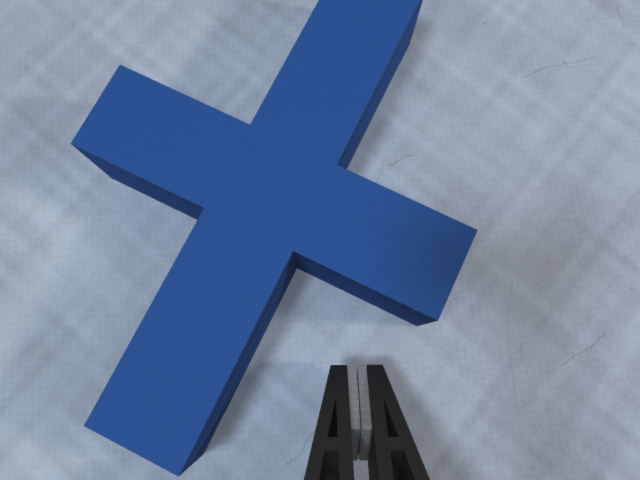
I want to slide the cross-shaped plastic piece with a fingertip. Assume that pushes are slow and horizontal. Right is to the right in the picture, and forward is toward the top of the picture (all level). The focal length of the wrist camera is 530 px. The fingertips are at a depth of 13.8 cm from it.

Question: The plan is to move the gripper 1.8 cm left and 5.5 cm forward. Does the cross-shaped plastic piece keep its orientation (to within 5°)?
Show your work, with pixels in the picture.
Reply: The push goes from (355, 382) to (287, 181).
In the picture, it goes mostly up.
The center of mass is at (275, 201). Projected to the push's height, it's at (276, 206).
The push's line passes right of the center of mass.
Pushing up, right of the center of mass, turns it counterclockwise.
Answer: No

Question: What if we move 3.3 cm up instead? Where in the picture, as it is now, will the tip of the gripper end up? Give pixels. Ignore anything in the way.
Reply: (367, 391)
